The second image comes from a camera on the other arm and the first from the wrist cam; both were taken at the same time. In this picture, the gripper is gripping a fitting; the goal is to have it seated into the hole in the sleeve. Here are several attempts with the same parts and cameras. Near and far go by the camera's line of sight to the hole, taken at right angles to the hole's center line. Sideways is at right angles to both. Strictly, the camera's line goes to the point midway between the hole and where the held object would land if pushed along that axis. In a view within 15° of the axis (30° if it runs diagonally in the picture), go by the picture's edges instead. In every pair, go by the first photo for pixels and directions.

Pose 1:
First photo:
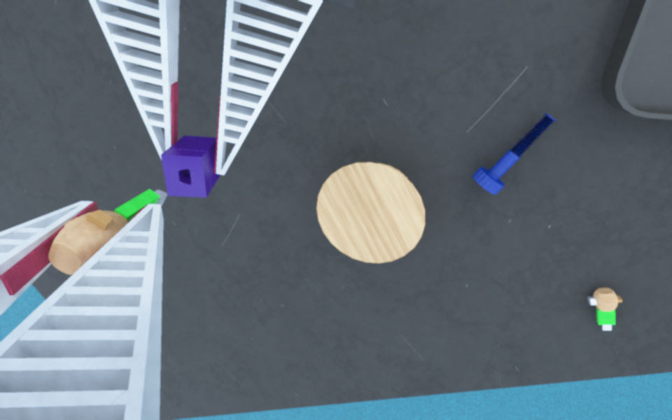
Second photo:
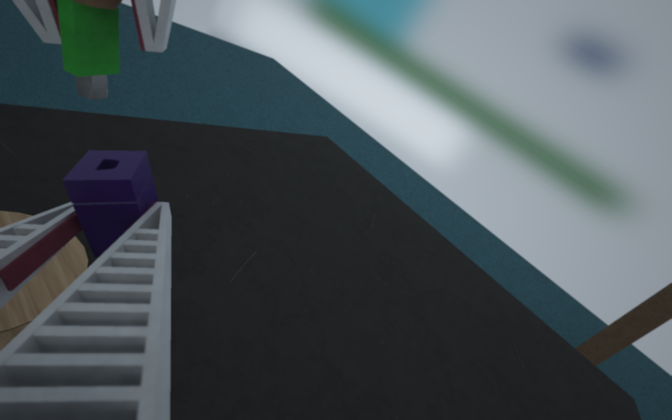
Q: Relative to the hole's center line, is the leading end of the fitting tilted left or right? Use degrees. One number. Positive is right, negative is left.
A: 10
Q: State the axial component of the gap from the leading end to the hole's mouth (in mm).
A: 16.7 mm

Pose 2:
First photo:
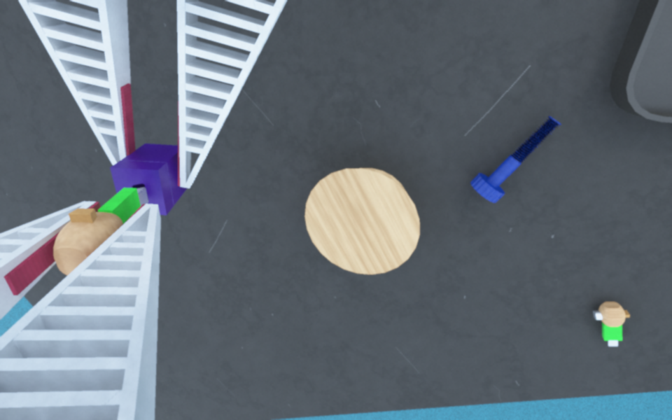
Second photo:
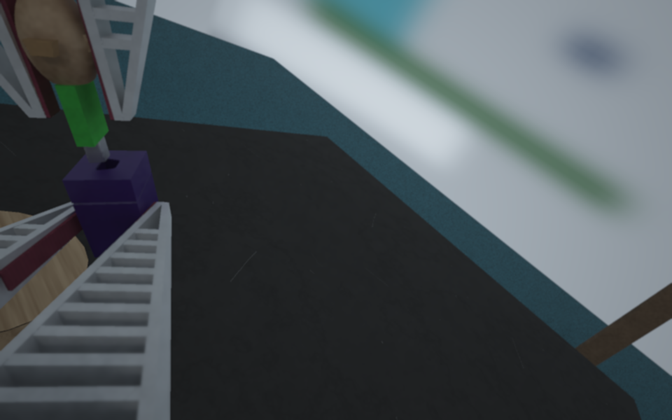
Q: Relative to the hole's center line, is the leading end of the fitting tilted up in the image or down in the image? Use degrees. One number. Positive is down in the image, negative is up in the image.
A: 0
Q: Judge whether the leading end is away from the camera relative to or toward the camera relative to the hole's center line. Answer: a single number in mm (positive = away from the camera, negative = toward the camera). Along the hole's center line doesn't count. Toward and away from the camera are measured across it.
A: -1.0
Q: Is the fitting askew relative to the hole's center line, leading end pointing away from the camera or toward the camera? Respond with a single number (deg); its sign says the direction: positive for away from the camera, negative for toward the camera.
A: 0
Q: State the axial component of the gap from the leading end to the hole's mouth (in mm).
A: 1.6 mm

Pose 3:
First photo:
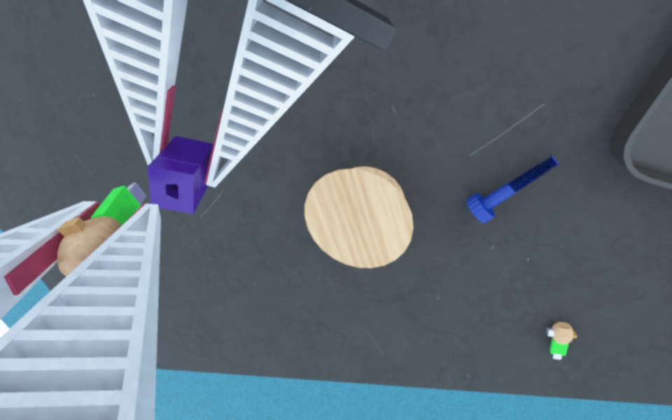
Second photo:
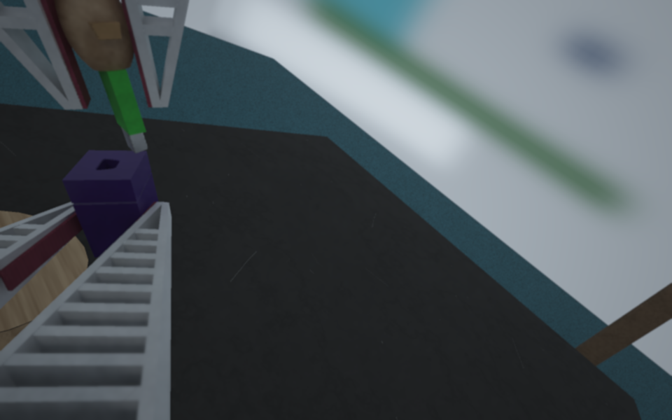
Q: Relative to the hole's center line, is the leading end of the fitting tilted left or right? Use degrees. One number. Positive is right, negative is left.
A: -4
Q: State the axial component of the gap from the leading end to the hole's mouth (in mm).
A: 5.3 mm

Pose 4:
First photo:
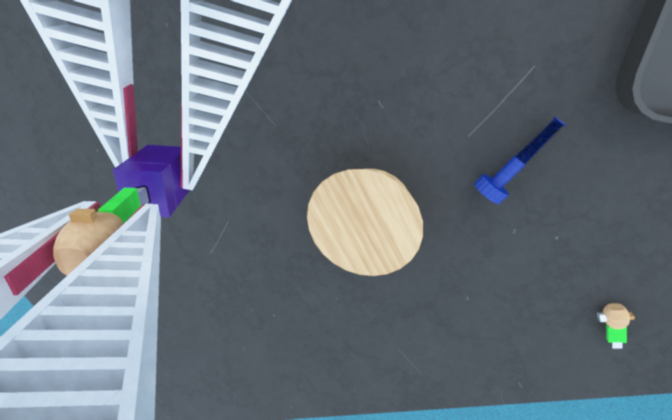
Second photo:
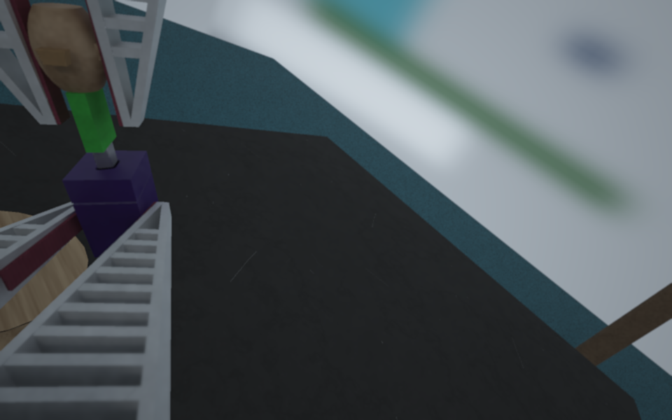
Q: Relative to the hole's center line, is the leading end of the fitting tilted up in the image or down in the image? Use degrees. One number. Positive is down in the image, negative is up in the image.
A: 0
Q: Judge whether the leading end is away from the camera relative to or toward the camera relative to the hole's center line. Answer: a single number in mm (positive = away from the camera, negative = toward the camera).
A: 0.0
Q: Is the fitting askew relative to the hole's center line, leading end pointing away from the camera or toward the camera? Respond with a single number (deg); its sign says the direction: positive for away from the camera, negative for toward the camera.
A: 0
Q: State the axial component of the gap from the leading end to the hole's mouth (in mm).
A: 0.2 mm

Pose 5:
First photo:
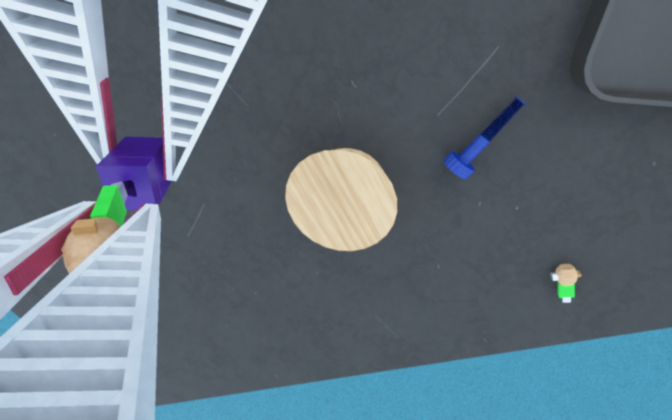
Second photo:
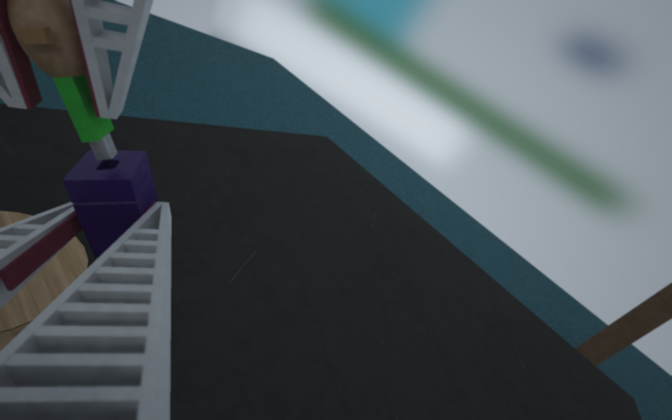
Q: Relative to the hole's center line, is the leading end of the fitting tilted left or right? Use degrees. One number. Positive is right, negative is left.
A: -9
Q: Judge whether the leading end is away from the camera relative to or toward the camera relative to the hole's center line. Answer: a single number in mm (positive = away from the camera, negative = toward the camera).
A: -0.6
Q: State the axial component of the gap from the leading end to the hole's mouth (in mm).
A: 2.9 mm
